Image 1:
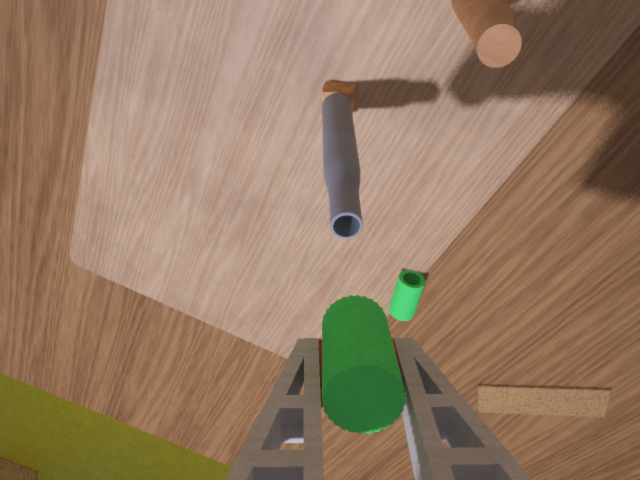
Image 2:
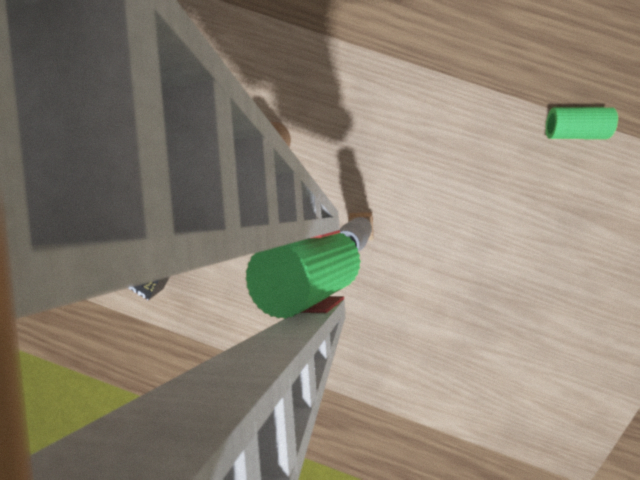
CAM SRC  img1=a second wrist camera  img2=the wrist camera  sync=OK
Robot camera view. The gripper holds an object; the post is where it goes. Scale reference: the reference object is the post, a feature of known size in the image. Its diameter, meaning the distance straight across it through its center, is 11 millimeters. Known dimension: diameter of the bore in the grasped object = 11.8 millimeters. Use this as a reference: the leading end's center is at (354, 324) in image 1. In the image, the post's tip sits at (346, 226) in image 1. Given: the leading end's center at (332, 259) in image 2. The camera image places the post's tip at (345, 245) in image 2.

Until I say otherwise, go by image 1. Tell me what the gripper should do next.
Swing the object's tail end 17.6 degrees further from the camera, pivoting on its leading end. Then slide it straight on.
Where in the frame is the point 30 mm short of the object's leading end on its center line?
(363, 398)
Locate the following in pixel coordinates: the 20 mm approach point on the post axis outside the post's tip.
(349, 265)
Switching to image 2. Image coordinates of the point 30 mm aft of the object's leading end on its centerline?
(277, 281)
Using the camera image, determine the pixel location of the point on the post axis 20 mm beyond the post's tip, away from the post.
(339, 250)
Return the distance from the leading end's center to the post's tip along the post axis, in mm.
43.3 mm
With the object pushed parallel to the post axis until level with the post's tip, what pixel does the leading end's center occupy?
(346, 245)
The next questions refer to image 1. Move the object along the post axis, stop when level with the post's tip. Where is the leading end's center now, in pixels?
(346, 227)
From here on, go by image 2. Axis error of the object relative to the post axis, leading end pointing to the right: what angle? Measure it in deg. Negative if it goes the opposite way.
17.5
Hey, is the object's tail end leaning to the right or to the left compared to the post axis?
left
